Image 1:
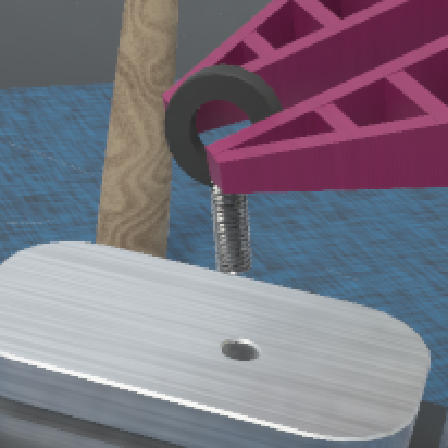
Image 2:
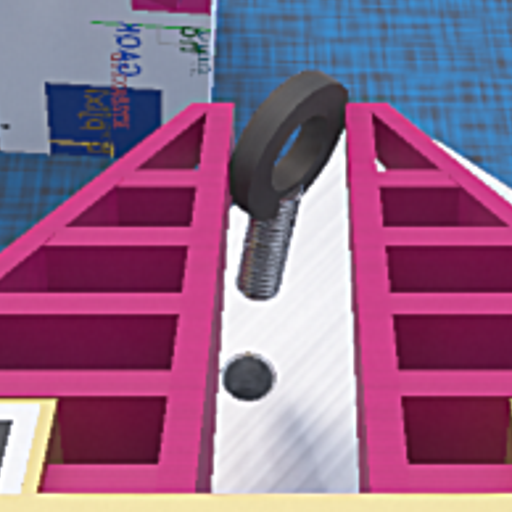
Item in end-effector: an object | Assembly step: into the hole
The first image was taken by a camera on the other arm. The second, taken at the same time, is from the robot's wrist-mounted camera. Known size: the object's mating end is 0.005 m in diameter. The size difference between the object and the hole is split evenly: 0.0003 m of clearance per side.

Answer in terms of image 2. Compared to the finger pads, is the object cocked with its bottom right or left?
left

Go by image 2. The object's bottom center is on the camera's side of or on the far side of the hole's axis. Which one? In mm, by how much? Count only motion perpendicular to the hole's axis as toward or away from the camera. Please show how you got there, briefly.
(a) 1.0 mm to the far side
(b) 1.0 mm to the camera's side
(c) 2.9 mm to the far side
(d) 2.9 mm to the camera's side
Image 2: bottom at (257, 286), hole at (248, 376)
Image 1: bottom at (234, 267), hole at (240, 349)
Let g be the gap along the axis, d the offset away from image 2's camera, and s the offset to the right in image 2
s ≈ 0.1 mm
In image 2 it looks 9.3 mm out along the axis: 0.5 g + 0.86 d = 9.3
In image 1 it looks 11.1 mm out along the axis: 0.86 g - 0.22 d + 0.46 s = 11.1
Solving: g = 13.6 mm, d = 2.9 mm
So: c

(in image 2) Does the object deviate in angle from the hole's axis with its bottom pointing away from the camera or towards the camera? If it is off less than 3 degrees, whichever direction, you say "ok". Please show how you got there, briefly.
Bottom at (257, 286)
20 mm back along its center line: (288, 143)
If it were straight, that would be at (268, 167)
The difference has a component of 28.6 px away from the camera
At about 8.1 px/mm, that's 28.6 / 8.1 = 3.5 mm
Its tail end leans asin(3.5 / 20) = 10° that way, so its bottom points towards the camera
So: towards

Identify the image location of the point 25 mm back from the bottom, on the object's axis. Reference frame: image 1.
(221, 88)

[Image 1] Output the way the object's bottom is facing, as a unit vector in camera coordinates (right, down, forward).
[0.11, 0.82, 0.57]

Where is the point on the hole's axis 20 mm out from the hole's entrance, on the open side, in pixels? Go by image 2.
(257, 273)

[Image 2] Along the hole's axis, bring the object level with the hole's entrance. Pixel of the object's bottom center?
(251, 354)

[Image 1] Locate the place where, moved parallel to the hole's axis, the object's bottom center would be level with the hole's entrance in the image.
(222, 350)

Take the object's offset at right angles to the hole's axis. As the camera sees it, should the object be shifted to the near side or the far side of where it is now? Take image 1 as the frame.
the far side

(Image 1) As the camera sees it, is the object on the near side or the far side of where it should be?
the near side
